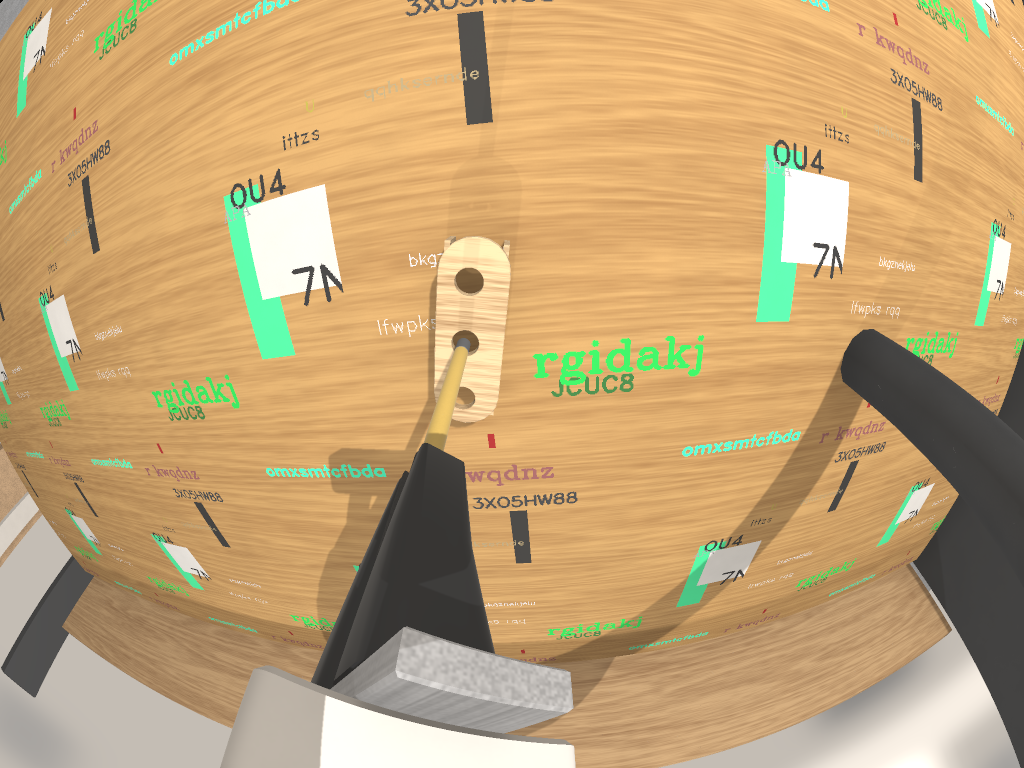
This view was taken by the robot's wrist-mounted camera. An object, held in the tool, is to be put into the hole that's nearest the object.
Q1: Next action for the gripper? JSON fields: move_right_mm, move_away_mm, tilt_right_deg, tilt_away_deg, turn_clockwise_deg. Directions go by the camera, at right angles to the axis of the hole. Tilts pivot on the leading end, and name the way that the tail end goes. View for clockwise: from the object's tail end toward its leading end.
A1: {"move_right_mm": 0.6, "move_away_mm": -0.1, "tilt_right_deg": 0, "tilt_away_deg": 0, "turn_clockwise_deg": 0}
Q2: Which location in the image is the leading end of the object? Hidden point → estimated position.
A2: (463, 343)
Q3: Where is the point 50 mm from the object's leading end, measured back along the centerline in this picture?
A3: (450, 387)
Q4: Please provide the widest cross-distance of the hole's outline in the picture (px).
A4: 28 px
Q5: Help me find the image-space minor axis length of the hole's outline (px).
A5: 25 px
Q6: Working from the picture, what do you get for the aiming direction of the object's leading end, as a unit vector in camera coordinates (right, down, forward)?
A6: [0.00, -0.47, 0.88]
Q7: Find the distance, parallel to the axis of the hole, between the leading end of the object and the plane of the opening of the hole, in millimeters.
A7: 0.2 mm
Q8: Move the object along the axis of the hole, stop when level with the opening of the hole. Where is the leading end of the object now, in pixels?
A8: (463, 343)
